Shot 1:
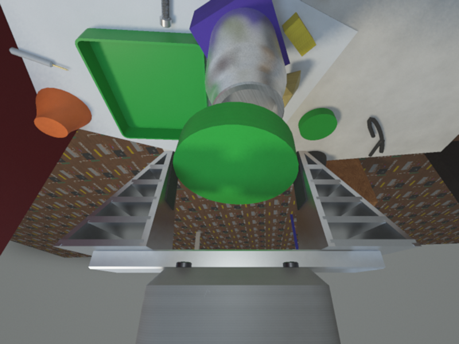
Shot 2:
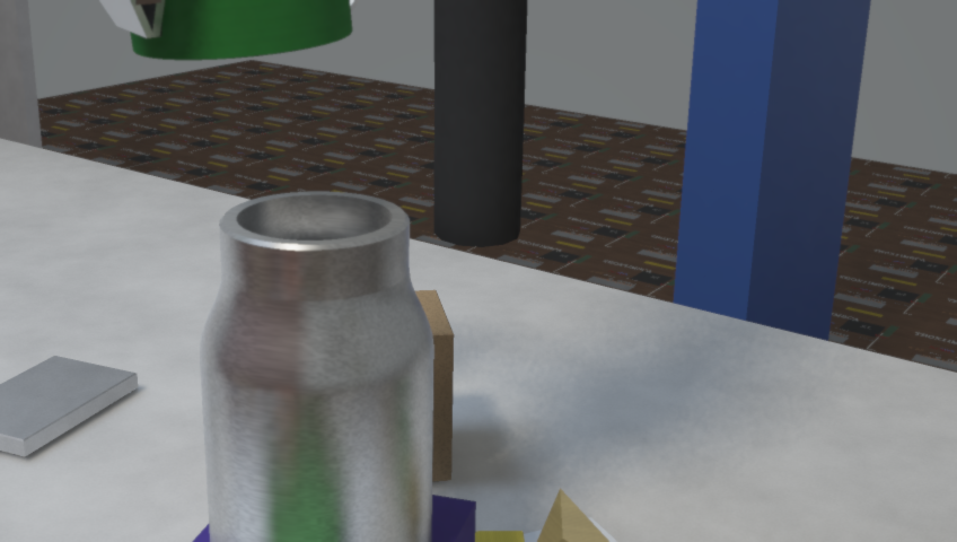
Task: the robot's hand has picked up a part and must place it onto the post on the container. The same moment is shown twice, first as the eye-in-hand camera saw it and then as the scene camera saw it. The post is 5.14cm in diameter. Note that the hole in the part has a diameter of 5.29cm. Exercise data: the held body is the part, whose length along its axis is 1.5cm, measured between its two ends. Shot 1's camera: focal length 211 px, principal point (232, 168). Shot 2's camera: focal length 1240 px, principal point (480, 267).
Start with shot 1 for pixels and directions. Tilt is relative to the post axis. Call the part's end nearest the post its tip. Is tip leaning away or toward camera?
away
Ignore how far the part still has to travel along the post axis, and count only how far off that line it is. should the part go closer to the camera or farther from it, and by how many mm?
farther from the camera, 17 mm
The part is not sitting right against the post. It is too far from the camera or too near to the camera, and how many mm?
Too near to the camera, by 17 mm.
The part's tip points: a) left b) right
b
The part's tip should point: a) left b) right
a
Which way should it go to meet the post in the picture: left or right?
Right
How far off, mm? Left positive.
7 mm
